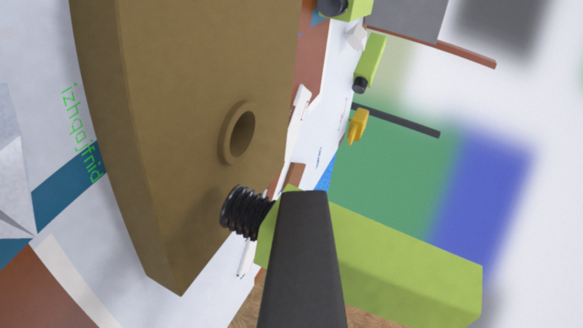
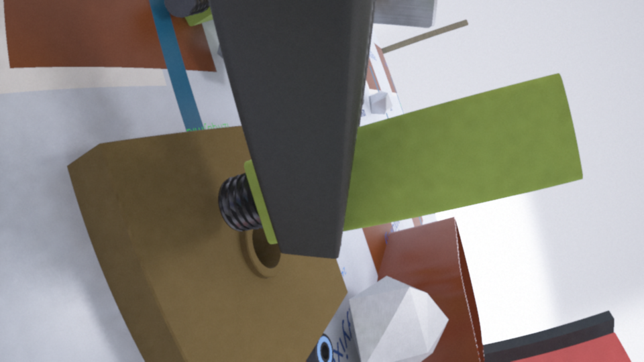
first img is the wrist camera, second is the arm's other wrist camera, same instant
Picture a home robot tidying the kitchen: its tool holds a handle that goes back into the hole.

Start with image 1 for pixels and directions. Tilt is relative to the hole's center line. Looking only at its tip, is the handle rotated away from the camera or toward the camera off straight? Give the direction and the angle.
Toward the camera, 5°
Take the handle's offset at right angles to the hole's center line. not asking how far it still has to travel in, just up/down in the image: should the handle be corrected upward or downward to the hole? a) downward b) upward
b
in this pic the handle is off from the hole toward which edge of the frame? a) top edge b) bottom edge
b
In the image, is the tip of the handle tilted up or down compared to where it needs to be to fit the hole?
up
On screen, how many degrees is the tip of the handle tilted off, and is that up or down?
2°, up
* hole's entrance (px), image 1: [243, 134]
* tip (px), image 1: [230, 205]
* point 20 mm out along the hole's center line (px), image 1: [297, 153]
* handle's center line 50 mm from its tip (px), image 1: [372, 267]
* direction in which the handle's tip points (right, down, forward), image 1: [-0.91, -0.38, 0.18]
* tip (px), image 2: [236, 204]
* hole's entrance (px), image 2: [267, 243]
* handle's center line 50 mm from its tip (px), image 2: [409, 161]
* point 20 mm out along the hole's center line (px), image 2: [320, 231]
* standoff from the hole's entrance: 5.2 mm
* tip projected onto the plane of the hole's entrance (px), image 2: [222, 208]
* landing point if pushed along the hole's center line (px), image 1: [217, 199]
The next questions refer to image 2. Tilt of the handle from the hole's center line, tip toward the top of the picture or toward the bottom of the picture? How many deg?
up, 3°
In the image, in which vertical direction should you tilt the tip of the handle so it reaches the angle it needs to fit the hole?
Down
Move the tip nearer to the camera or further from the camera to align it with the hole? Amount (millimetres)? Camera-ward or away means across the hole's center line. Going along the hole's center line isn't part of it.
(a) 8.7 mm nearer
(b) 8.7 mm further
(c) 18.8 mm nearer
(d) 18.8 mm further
d
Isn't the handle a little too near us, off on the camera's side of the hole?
Yes
